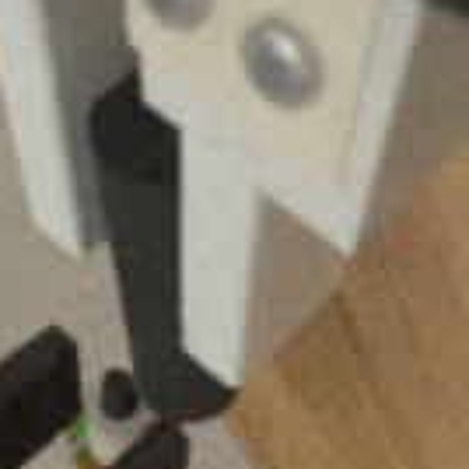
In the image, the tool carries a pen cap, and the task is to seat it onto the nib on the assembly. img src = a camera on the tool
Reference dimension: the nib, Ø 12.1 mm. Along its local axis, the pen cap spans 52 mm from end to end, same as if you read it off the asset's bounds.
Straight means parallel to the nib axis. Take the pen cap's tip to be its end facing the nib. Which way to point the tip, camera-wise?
Away from the camera.

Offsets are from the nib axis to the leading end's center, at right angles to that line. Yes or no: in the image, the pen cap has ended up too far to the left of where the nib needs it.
No

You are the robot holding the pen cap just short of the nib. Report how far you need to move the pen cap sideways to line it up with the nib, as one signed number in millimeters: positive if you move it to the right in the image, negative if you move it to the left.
-10 mm

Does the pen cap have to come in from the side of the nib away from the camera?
No
